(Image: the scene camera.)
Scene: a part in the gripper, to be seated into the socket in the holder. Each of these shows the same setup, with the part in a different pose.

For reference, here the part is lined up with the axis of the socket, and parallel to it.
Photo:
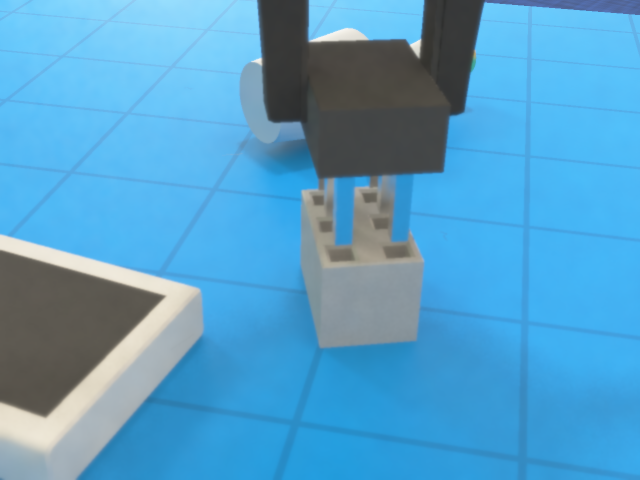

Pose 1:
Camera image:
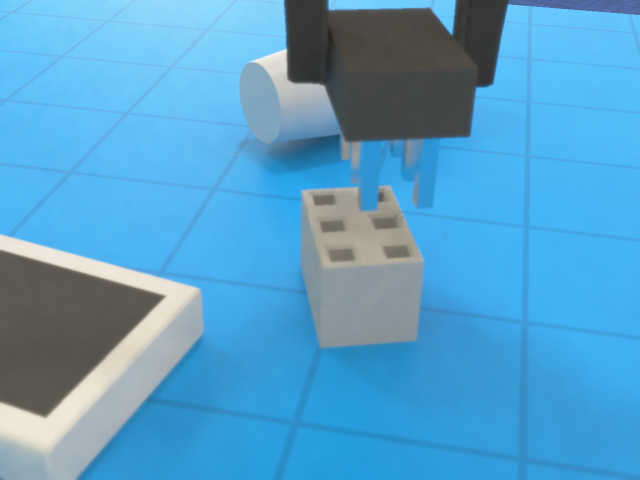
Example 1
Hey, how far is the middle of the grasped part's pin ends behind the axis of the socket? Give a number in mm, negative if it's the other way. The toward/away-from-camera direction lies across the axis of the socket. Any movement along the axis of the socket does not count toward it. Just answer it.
4.7
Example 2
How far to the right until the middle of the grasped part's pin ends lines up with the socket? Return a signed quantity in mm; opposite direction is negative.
-5.0
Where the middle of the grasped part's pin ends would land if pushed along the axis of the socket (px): x=381, y=213
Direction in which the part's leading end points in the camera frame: [-0.02, 0.85, 0.53]
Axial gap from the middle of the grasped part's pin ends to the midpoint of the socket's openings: 8.9 mm

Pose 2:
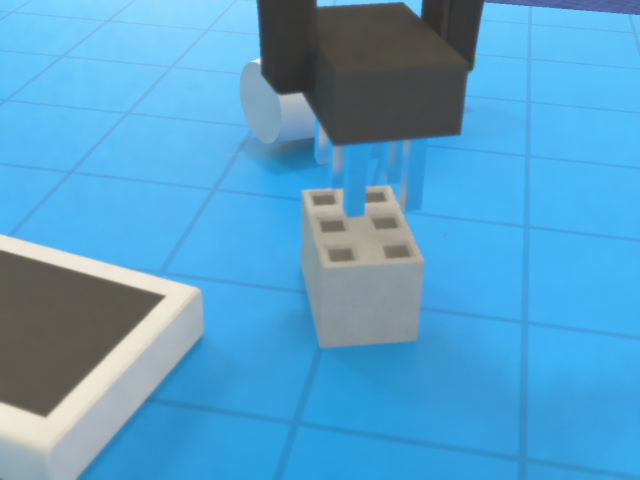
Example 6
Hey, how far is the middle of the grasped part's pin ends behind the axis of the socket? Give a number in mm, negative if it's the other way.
-3.6
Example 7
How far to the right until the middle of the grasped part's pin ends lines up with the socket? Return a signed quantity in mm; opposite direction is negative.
-0.9
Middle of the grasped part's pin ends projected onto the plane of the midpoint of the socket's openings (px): x=362, y=230
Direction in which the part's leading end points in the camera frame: [-0.02, 0.85, 0.53]
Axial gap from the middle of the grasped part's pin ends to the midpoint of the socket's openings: 12.2 mm

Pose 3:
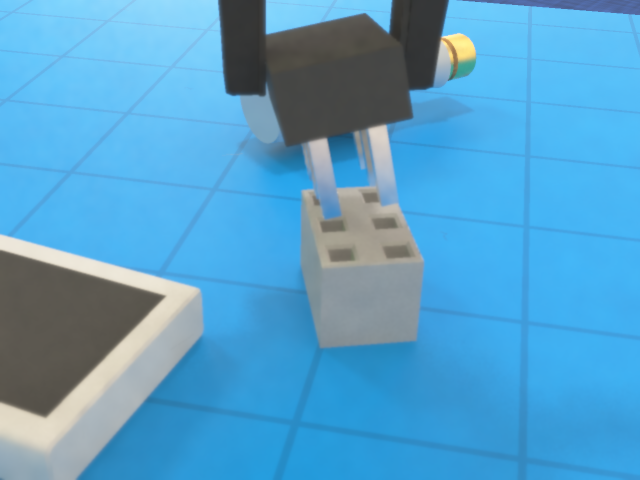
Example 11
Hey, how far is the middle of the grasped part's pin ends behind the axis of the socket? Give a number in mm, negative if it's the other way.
-1.5
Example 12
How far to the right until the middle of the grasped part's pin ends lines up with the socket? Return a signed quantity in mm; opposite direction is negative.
2.2
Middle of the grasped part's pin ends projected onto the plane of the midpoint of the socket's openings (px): x=348, y=225
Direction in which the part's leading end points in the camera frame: [0.19, 0.89, 0.41]
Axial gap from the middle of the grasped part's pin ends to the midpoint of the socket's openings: 9.4 mm

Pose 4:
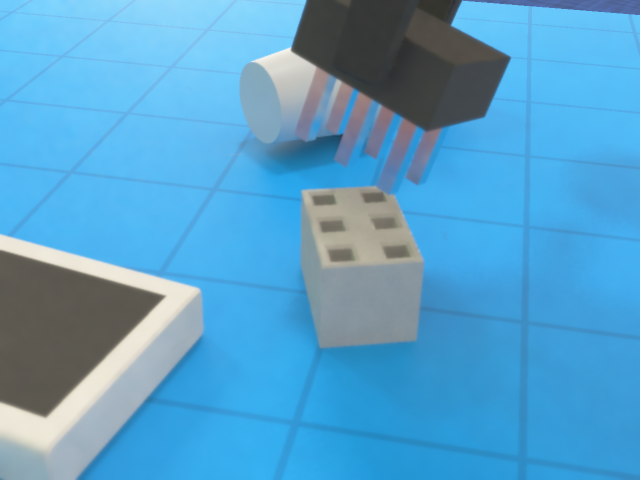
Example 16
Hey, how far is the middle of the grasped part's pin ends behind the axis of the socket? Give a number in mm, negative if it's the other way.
8.6
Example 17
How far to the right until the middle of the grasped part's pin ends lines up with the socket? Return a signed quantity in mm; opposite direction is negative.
0.5
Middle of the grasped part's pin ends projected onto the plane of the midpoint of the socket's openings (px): x=357, y=203
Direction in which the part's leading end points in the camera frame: [-0.31, 0.83, 0.47]
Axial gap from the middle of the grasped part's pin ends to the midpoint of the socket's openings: 11.7 mm

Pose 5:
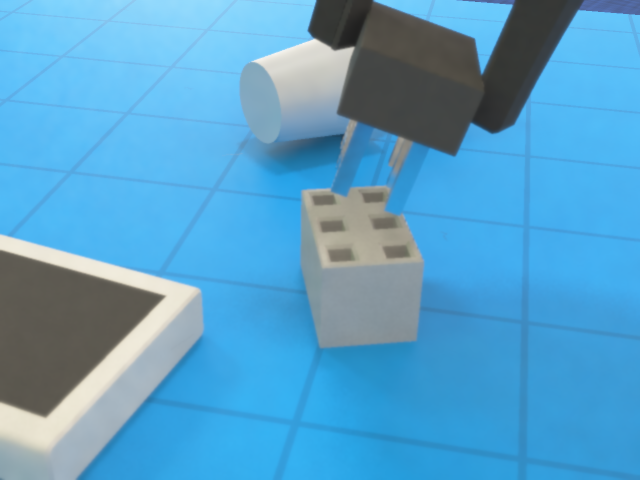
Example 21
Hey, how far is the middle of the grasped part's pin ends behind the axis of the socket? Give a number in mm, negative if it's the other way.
5.2
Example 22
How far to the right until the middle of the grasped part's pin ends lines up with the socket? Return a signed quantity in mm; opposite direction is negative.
-1.7
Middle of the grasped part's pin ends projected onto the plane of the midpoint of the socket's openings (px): x=367, y=211
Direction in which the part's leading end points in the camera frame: [-0.32, 0.82, 0.47]
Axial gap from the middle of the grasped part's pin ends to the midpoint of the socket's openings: 8.8 mm

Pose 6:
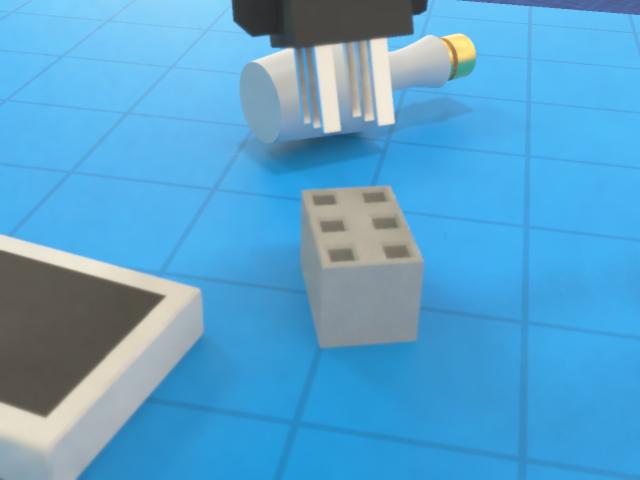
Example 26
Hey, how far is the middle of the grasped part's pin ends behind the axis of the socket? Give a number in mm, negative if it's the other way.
15.9
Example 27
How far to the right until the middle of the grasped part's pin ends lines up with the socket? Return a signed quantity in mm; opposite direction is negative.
4.1
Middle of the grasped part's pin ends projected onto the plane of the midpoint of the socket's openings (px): x=343, y=187
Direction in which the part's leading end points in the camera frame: [0.11, 0.97, 0.23]
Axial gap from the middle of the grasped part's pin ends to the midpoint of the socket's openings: 17.0 mm

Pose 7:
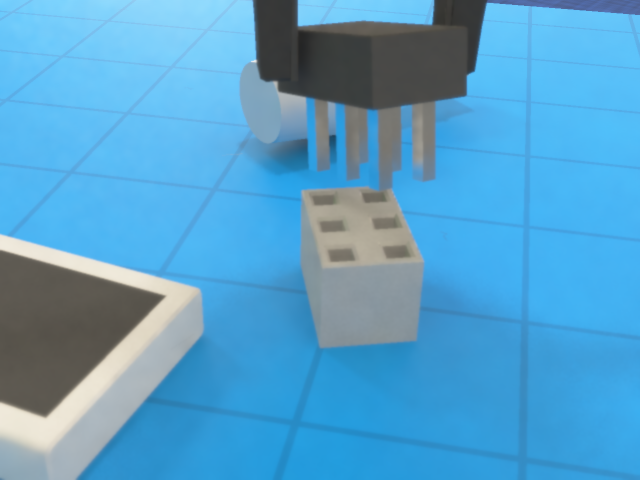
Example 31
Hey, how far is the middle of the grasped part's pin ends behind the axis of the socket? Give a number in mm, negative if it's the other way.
9.8
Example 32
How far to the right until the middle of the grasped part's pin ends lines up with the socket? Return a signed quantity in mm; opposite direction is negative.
-1.9
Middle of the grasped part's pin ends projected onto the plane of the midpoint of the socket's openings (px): x=368, y=201
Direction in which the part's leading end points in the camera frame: [0.04, 0.95, 0.30]
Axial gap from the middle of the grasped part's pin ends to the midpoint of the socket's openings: 7.2 mm
